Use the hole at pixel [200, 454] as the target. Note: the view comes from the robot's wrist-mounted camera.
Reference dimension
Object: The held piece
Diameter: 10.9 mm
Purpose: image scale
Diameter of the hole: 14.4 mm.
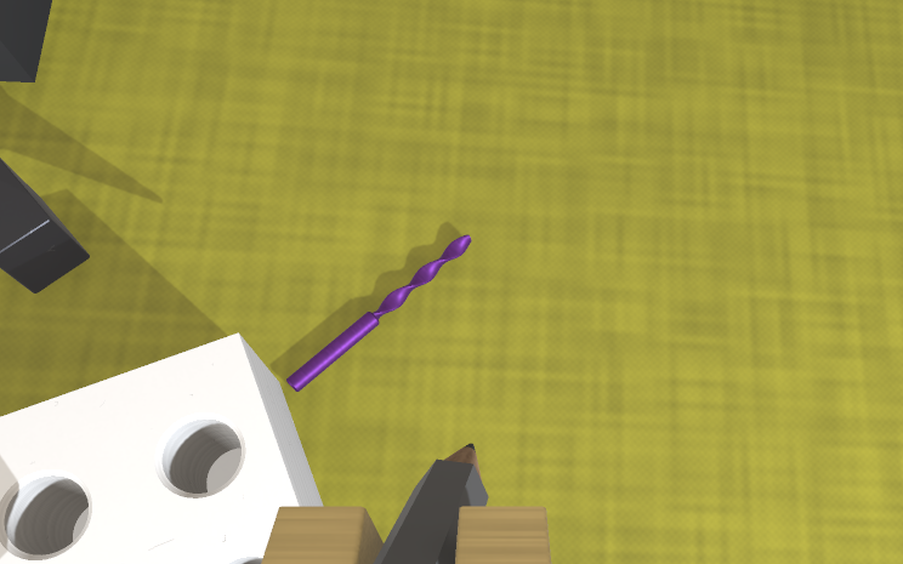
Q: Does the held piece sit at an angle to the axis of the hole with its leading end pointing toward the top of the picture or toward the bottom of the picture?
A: Up
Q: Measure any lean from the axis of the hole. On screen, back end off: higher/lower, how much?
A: Lower, 29°
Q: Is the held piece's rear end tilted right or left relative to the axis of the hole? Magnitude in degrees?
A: Left, 5 degrees
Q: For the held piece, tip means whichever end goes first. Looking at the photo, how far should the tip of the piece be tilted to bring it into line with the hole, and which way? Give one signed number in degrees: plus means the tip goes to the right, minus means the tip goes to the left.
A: -5°
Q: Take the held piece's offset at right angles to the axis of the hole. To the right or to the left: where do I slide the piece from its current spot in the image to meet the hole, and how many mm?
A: To the left, 51 mm
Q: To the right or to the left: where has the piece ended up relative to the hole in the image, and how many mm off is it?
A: To the right, 51 mm
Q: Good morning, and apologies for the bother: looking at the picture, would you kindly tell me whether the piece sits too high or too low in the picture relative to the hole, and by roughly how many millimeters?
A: Too low, by 1 mm
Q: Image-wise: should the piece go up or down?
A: Up
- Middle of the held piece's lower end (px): [471, 446]
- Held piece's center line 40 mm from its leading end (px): [433, 536]
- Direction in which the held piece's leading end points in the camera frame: [0.00, -0.18, 0.98]
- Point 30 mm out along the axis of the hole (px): [138, 415]
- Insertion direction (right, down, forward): [-0.10, 0.32, 0.94]
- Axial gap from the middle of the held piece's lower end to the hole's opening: 17 mm
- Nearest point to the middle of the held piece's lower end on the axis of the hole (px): [167, 434]
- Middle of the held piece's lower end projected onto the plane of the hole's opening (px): [472, 464]
